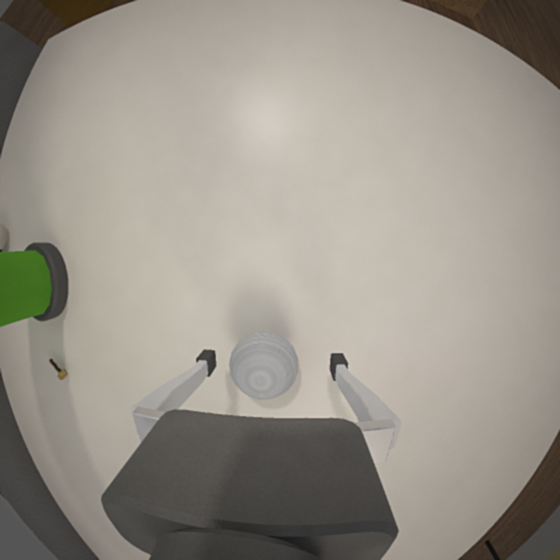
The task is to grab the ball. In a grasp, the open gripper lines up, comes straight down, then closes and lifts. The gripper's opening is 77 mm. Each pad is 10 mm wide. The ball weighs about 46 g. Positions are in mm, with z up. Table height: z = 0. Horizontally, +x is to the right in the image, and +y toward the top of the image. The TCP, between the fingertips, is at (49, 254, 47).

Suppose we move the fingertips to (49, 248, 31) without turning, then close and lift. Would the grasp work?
Yes.

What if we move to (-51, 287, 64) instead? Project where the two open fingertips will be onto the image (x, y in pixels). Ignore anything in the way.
(83, 310) and (171, 318)

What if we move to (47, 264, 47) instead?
(213, 345) and (328, 348)
